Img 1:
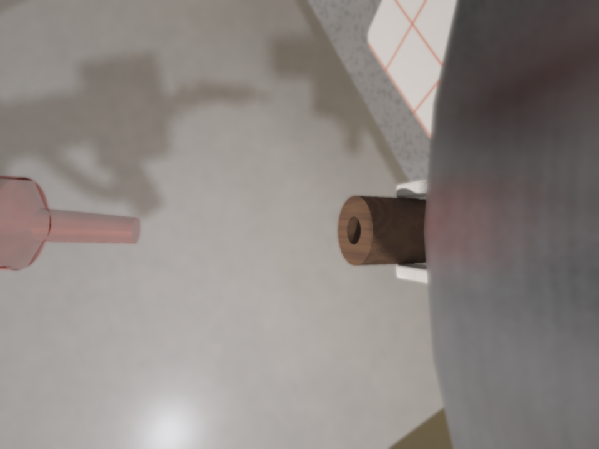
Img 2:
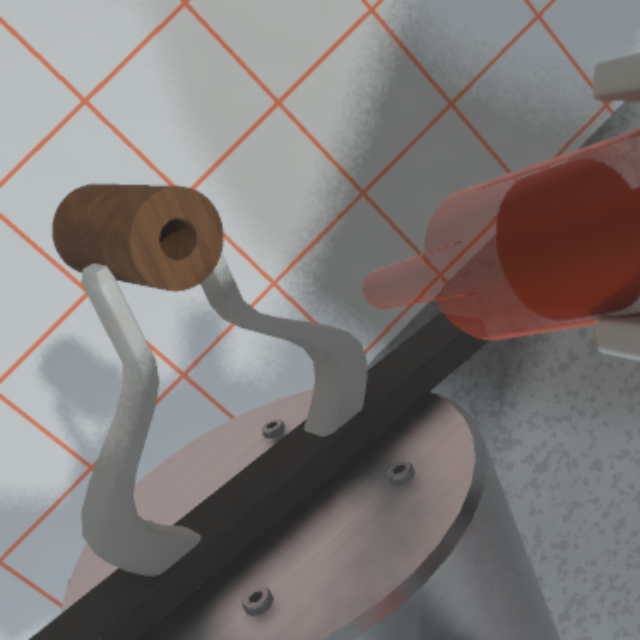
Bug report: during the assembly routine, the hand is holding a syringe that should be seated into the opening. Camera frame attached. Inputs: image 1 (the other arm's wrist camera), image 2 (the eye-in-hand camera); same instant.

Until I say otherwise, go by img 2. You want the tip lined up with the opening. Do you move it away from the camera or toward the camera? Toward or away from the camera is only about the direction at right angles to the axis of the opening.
Toward
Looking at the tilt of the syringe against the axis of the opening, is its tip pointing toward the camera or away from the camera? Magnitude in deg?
Away, 6°
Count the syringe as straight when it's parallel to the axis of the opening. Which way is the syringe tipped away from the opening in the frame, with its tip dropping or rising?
dropping
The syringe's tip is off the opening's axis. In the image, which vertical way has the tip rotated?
Down
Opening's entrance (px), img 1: (353, 230)
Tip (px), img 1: (136, 230)
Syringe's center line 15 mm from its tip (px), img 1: (46, 225)
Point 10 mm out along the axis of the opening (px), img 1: (314, 230)
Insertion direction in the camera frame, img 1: [0.93, 0.01, 0.36]
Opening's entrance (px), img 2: (178, 238)
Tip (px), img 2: (379, 289)
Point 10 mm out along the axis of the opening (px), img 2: (211, 242)
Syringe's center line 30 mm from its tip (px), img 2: (563, 243)
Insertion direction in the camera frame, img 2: [-0.61, -0.05, 0.79]
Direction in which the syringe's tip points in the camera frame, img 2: [-0.55, 0.19, 0.81]
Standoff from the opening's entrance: 46.5 mm
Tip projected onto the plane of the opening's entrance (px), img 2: (187, 261)
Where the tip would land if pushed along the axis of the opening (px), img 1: (362, 231)
